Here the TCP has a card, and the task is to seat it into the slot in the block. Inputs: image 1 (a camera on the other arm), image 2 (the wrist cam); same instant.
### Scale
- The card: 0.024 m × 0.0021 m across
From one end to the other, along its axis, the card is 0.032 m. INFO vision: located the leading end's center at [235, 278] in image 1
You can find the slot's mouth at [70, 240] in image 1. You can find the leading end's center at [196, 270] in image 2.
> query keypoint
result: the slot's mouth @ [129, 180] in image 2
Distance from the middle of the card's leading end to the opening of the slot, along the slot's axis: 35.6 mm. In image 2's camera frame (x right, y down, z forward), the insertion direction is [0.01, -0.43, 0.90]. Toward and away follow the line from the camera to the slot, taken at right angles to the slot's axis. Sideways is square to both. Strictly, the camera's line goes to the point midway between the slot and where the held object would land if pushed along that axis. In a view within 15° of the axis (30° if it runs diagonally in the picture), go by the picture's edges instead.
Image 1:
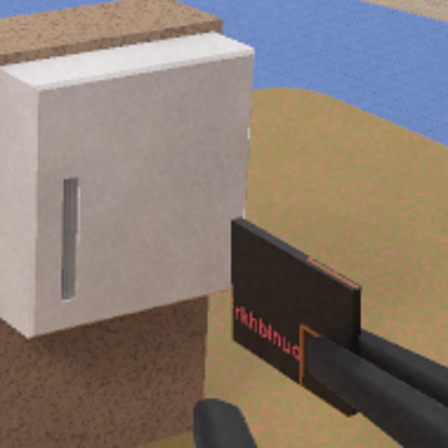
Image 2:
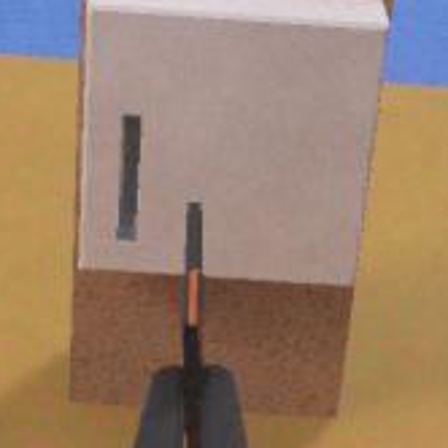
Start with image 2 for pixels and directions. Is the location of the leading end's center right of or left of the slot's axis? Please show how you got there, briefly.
Leading end at [196, 270], slot at [129, 180]
Gap along the axis ≈ 35.6 mm
Pushed straight in, it lands at [200, 168]
Its miss has a component of 69.2 px right
Scale that way ≈ 5.64 px/mm
Offset = 69.2 / 5.64 = 12.3 mm
Answer: right
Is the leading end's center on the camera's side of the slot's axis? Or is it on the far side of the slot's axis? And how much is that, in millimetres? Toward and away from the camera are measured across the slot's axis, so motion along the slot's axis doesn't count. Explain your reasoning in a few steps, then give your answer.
Image 2: leading end at [196, 270], slot at [129, 180]
Image 1: leading end at [235, 278], slot at [70, 240]
Let g be the gap along the axis, d the offset away from image 2's camera, and s the offset to the right in image 2
s ≈ 12.3 mm
In image 2 it looks 12.1 mm out along the axis: 0.45 g + 0.89 d - 0.05 s = 12.1
In image 1 it looks -10.2 mm across the axis (down is positive): 0.81 d - 0.59 s = -10.2
Solving: g = 35.4 mm, d = -3.6 mm
Answer: 3.6 mm to the camera's side
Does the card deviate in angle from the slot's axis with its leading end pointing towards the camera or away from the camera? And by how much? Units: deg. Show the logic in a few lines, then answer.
Leading end at [196, 270]
30 mm back along its center line: [192, 390]
If it were straight, that would be at [191, 386]
The difference has a component of 4.6 px away from the camera
At about 6.28 px/mm, that's 4.6 / 6.28 = 0.7 mm
Its tail end leans asin(0.7 / 30) = 1° that way, so its leading end points towards the camera
Answer: 1° towards
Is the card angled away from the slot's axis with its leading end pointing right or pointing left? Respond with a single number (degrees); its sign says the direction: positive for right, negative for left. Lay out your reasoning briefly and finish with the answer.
Leading end at [196, 270]
30 mm back along its center line: [192, 390]
If it were straight, that would be at [191, 386]
The difference has a component of 1.5 px right
At about 7.58 px/mm, that's 1.5 / 7.58 = 0.2 mm
Its tail end leans asin(0.2 / 30) = 0° that way
Answer: 0
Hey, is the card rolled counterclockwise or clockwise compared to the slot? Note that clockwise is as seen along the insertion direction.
counterclockwise
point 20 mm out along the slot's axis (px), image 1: [128, 277]
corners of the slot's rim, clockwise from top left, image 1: [64, 180], [79, 177], [76, 298], [61, 301]
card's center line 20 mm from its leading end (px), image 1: [308, 323]
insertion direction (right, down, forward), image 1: [-0.46, -0.29, 0.84]
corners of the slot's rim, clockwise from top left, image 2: [123, 115], [142, 116], [135, 243], [117, 241]
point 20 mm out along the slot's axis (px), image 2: [121, 234]
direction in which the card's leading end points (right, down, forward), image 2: [0.00, -0.45, 0.89]
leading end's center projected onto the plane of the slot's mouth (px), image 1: [124, 212]
